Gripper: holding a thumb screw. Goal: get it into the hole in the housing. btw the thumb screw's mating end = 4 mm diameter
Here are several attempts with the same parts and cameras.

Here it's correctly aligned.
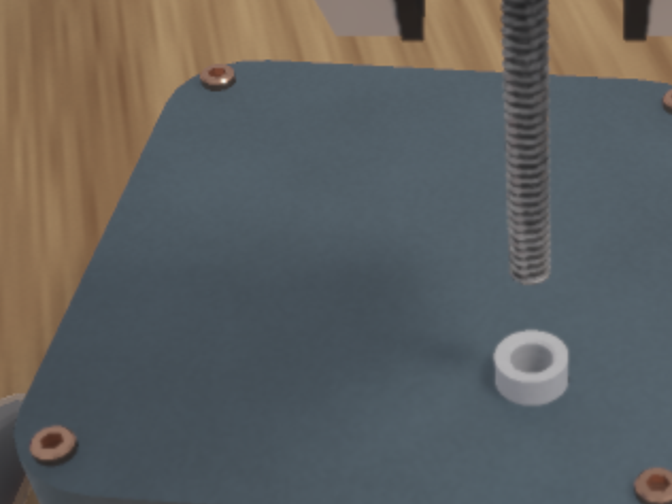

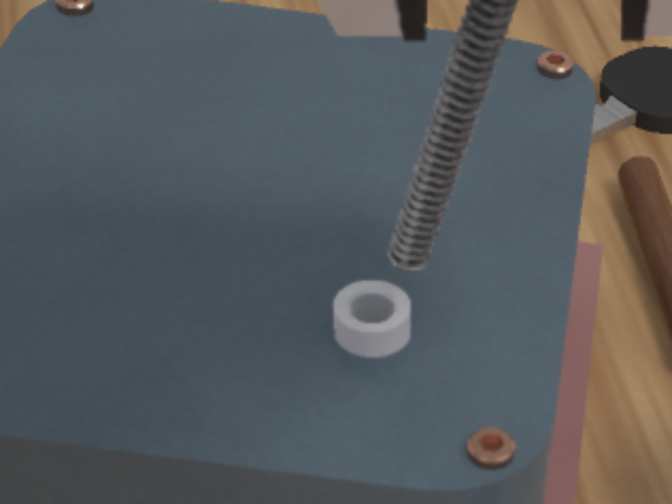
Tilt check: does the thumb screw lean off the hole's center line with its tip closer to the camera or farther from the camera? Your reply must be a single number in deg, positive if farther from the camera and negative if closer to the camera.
+1
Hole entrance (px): (372, 305)
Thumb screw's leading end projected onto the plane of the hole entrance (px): (406, 306)
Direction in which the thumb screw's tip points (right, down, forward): [-0.32, 0.61, 0.73]
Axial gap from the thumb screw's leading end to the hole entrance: 6.0 mm

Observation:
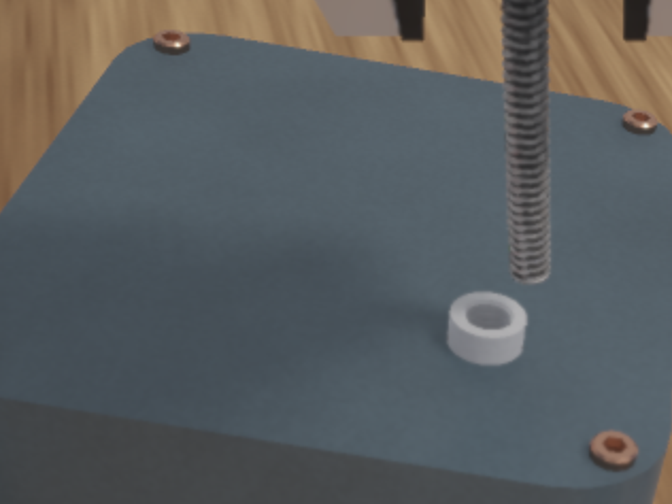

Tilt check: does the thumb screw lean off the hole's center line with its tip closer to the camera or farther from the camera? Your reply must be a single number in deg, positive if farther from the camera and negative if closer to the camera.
+7

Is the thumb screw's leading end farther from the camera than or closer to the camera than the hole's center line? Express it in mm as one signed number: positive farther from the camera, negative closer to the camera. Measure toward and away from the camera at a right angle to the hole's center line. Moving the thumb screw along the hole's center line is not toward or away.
+0.3
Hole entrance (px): (488, 314)
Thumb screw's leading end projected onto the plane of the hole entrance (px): (523, 317)
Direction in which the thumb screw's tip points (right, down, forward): [0.00, 0.64, 0.76]
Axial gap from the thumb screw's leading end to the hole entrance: 5.3 mm

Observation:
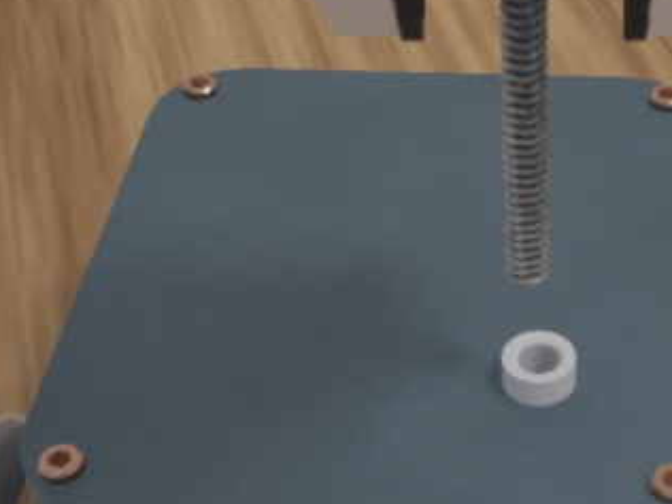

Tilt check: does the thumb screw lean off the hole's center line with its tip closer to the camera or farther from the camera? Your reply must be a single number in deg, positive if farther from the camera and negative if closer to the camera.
0

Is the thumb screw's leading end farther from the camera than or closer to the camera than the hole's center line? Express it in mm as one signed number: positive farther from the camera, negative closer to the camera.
0.0
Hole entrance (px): (538, 356)
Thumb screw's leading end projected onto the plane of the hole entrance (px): (528, 356)
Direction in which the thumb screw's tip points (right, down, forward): [-0.01, 0.65, 0.76]
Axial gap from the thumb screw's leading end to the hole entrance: 10.9 mm

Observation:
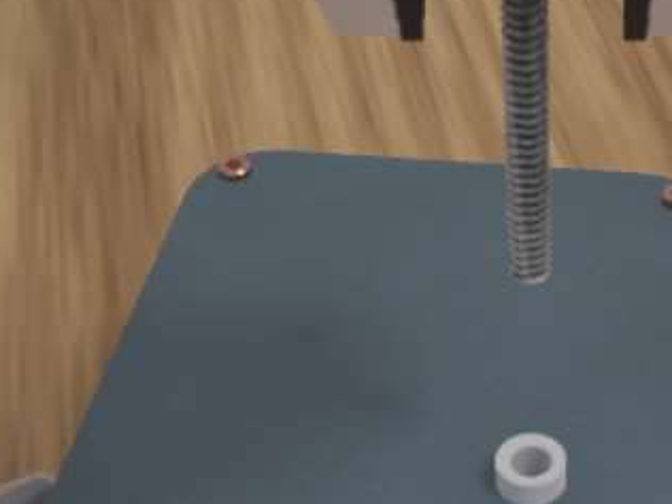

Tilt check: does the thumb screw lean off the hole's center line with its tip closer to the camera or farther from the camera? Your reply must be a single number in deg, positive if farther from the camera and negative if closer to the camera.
0

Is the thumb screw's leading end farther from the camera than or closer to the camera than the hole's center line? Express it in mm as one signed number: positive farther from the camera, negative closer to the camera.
+3.4
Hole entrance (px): (530, 459)
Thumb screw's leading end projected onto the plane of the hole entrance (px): (533, 436)
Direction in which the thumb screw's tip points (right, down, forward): [0.00, 0.64, 0.76]
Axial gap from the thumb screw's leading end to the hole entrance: 22.9 mm

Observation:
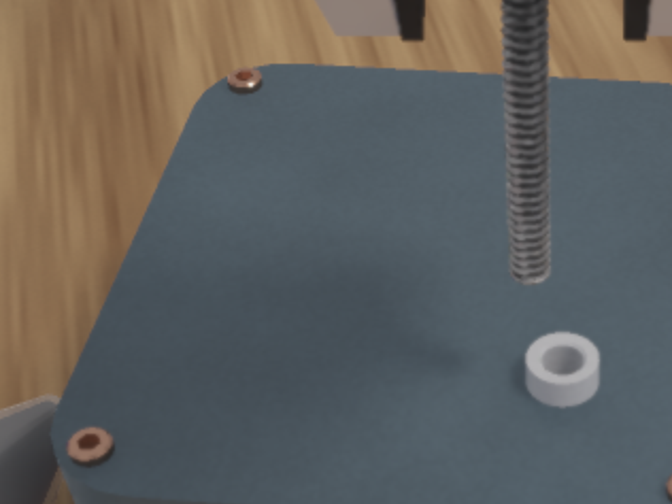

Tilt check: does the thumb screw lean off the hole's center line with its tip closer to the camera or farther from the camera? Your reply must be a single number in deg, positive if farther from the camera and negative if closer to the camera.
0

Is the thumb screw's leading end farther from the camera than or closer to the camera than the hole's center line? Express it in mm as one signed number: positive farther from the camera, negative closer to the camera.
-0.8
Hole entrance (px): (562, 357)
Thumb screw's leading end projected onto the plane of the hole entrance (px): (531, 363)
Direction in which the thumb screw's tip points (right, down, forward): [0.00, 0.64, 0.76]
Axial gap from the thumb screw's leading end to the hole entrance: 12.0 mm

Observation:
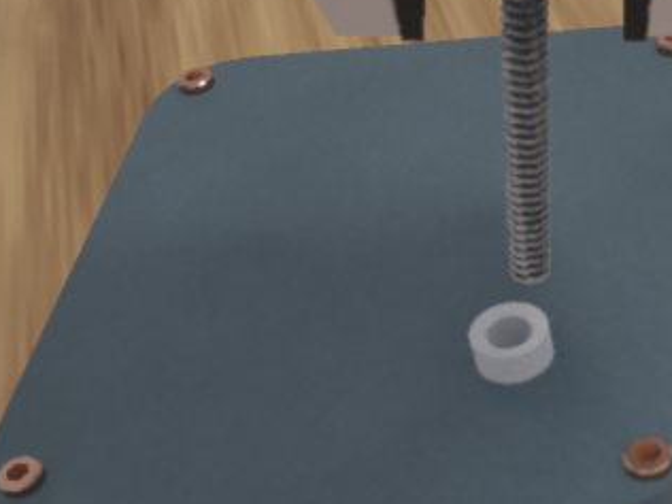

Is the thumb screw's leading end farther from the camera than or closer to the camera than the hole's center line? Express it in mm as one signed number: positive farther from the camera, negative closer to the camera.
+5.6
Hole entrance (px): (508, 329)
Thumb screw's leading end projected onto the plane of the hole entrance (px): (532, 284)
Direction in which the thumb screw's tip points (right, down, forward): [0.00, 0.64, 0.76]
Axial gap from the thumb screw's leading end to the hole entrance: 1.4 mm

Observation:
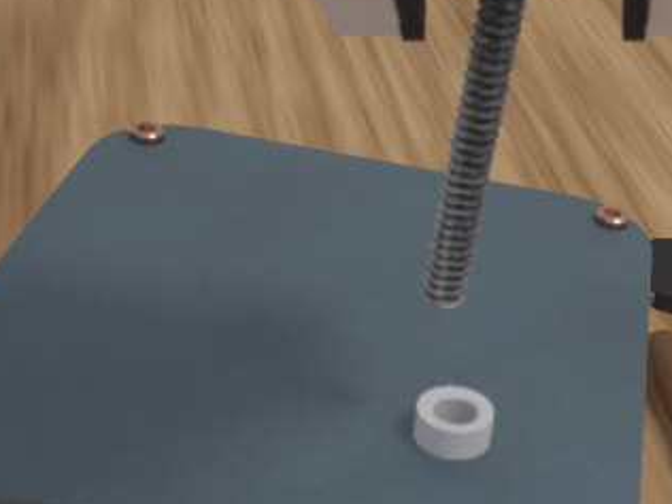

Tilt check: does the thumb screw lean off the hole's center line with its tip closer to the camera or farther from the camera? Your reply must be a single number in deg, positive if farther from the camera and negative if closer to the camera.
0

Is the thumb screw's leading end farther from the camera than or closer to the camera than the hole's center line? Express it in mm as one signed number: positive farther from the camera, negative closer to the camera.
+0.7
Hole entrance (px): (455, 409)
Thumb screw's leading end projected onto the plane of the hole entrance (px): (429, 401)
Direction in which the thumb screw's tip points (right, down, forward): [-0.22, 0.75, 0.62]
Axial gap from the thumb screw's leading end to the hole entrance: 11.7 mm
